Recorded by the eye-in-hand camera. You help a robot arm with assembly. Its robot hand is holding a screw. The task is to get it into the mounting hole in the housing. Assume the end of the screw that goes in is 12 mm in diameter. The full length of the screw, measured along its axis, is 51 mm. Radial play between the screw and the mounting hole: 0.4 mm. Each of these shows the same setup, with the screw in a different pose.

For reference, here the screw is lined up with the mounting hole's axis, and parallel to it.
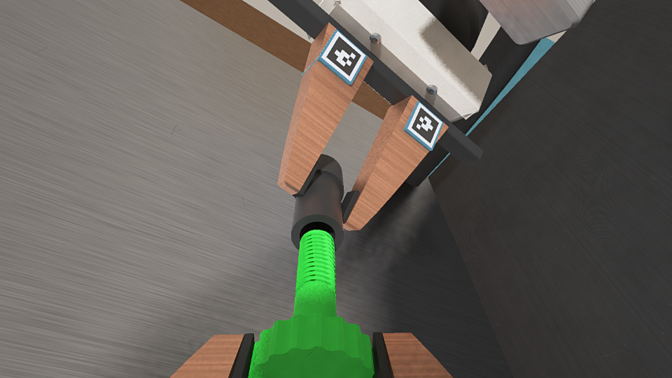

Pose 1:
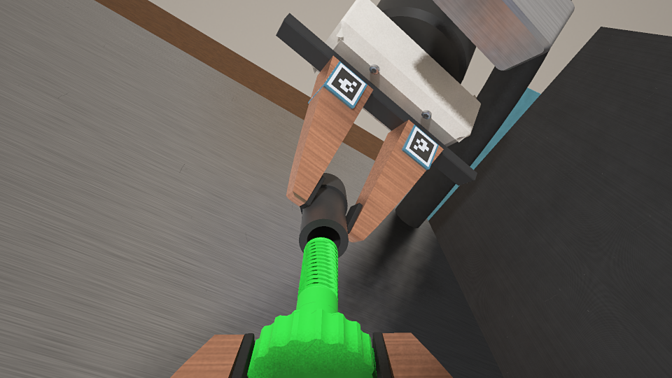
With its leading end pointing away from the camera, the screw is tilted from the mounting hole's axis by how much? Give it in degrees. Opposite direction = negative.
-3
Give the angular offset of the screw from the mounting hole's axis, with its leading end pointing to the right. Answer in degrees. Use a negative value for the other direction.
2
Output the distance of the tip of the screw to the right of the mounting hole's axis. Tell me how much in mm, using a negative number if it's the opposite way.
-0.9
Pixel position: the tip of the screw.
[321, 250]
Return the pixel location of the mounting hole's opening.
[323, 241]

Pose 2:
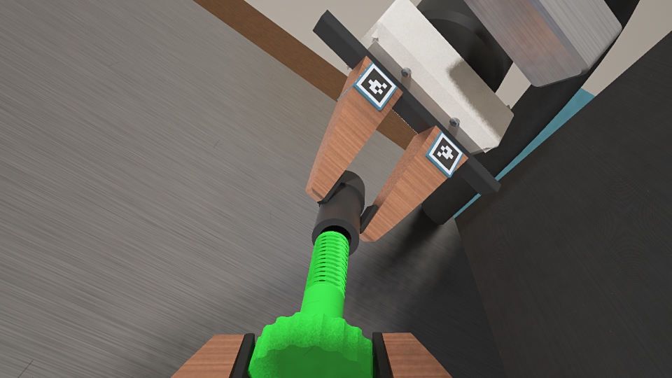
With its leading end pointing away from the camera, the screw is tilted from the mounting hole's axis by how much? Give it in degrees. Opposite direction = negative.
-4
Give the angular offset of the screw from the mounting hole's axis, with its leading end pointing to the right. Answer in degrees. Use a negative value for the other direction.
-1
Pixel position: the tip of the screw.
[332, 244]
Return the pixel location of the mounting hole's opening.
[335, 239]

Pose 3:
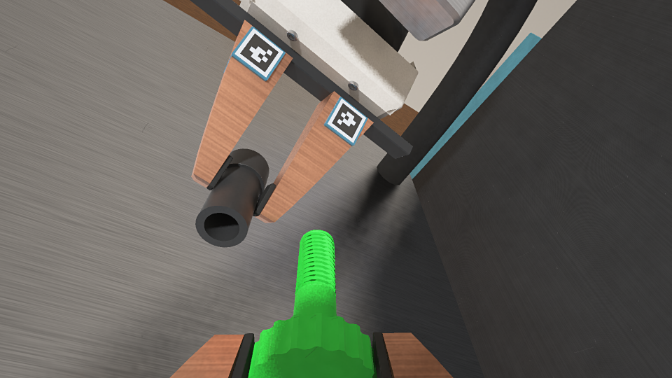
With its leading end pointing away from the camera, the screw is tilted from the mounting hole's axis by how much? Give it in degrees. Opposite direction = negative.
0
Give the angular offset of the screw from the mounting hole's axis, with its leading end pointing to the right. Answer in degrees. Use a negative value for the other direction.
0
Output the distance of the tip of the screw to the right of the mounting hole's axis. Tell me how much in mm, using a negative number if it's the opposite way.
33.9
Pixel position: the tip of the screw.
[317, 242]
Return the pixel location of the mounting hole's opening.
[221, 227]

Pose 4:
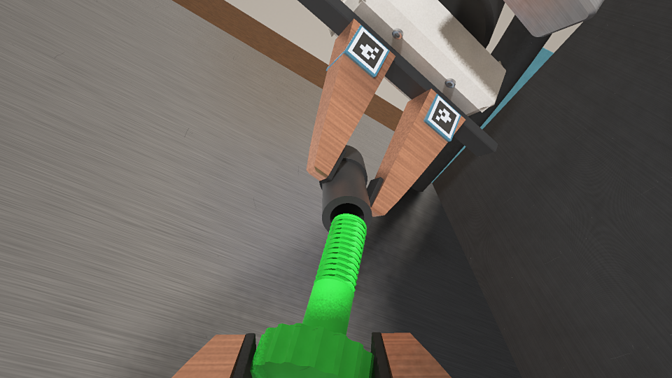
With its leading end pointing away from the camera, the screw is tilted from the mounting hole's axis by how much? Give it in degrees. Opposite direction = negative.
-13
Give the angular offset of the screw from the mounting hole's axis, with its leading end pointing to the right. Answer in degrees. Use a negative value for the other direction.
15
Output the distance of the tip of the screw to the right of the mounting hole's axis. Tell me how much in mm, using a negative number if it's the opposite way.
0.6
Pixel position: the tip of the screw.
[349, 225]
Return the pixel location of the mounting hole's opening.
[347, 217]

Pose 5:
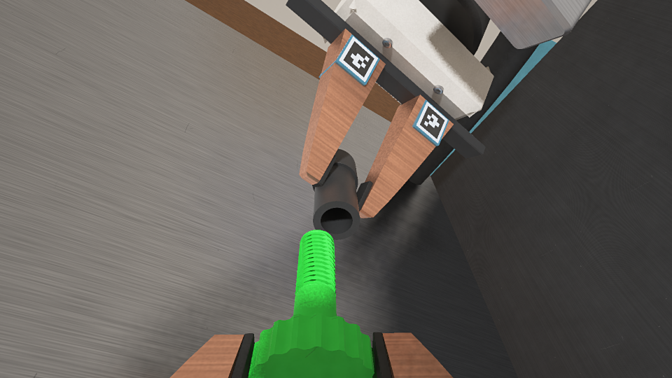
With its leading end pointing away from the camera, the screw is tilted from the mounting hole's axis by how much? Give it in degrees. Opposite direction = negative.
0
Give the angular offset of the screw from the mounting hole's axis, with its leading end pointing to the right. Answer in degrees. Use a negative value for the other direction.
0
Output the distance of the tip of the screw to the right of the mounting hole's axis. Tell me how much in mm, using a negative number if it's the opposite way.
-7.2
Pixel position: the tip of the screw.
[317, 242]
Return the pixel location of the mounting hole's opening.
[336, 221]

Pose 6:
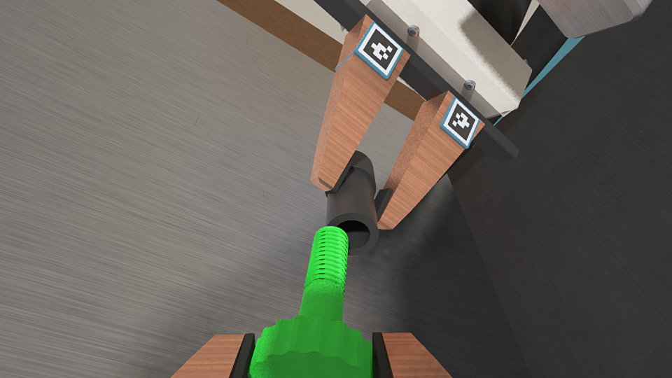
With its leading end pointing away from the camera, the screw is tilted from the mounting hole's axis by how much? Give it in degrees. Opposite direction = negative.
-1
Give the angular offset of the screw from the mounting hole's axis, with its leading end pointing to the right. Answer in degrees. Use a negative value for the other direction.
4
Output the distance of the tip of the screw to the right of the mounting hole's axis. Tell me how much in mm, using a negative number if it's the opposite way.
-7.0
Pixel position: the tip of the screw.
[331, 238]
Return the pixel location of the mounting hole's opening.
[351, 235]

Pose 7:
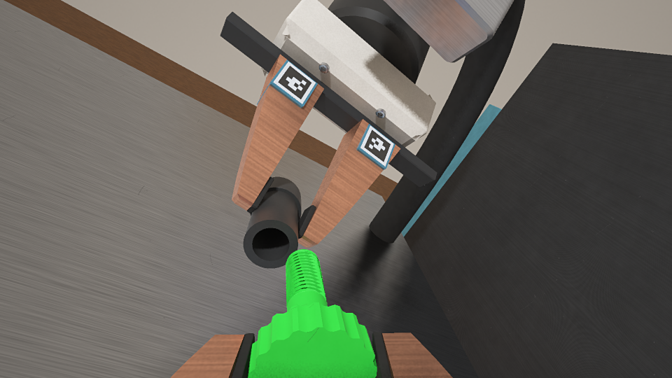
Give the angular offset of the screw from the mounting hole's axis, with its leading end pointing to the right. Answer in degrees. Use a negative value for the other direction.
-2
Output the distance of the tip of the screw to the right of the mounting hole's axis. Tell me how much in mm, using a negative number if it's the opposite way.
11.4
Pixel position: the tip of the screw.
[302, 263]
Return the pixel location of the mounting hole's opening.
[270, 244]
